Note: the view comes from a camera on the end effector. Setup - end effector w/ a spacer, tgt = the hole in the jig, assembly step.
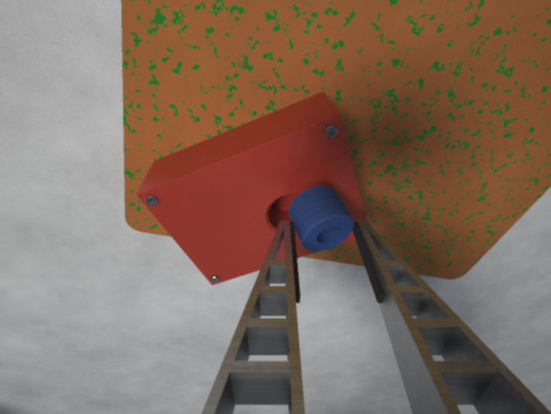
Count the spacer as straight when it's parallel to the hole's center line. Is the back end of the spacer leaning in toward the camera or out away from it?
away
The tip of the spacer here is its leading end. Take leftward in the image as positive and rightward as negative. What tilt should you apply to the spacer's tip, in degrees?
-10°
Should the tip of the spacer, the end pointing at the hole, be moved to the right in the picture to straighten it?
Yes
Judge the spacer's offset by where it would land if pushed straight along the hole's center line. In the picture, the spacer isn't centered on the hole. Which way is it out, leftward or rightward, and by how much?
Rightward, 11.2 mm
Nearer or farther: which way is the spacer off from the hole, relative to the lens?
Nearer
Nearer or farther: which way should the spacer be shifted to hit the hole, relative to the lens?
Farther
